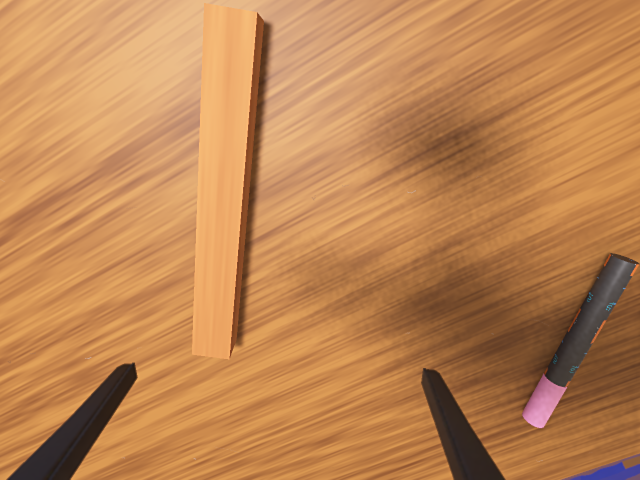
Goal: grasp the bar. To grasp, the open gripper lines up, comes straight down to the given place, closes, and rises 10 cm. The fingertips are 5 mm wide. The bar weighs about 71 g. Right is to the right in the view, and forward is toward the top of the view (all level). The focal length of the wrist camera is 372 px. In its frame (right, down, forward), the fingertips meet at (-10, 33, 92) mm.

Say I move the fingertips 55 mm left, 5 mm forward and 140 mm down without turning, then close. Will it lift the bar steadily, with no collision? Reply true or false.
true

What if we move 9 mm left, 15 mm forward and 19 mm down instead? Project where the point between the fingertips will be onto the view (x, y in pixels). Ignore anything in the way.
(253, 283)

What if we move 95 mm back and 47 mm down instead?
(298, 468)
